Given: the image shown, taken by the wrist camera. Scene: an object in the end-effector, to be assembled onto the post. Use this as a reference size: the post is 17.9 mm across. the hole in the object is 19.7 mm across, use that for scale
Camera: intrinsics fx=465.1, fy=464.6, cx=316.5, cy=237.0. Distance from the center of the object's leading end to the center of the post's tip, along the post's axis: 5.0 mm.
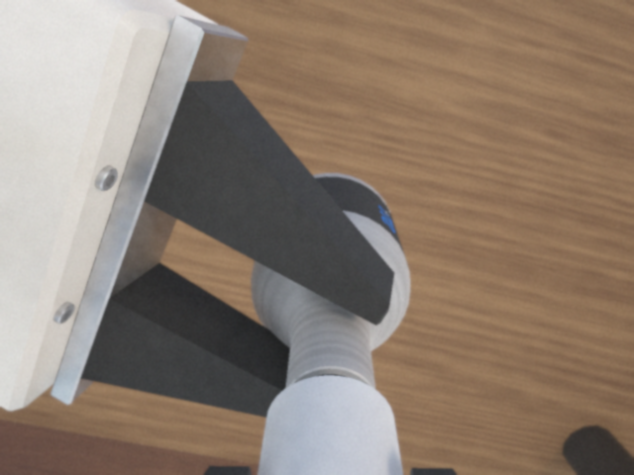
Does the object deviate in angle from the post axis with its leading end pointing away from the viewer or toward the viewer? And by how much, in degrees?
0 deg
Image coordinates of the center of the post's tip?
(330, 403)
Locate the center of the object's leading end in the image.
(330, 424)
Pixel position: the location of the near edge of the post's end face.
(330, 367)
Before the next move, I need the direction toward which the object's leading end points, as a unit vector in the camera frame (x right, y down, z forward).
[0.02, -0.42, 0.91]
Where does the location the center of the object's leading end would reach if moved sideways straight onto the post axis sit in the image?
(330, 424)
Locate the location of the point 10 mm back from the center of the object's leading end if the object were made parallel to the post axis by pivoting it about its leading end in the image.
(330, 472)
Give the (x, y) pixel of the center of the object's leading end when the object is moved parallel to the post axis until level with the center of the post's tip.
(330, 403)
